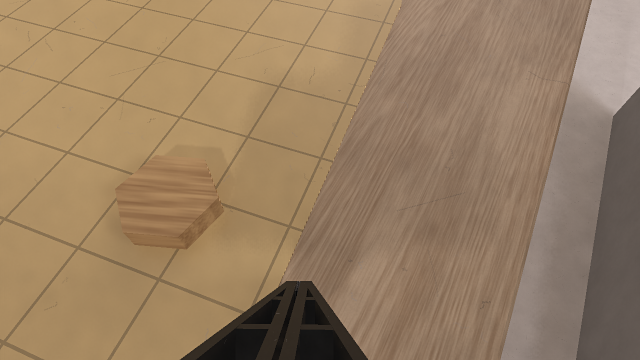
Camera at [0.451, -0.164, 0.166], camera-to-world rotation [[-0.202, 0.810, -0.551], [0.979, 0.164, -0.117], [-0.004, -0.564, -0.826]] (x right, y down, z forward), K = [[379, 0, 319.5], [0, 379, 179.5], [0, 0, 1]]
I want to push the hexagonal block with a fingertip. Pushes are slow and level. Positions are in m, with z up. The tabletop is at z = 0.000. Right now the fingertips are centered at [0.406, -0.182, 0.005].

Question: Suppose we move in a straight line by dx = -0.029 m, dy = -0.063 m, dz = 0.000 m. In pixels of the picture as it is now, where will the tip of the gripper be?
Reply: [185, 213]

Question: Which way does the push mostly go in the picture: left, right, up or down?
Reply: left

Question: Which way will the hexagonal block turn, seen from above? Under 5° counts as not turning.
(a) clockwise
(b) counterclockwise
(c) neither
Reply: c
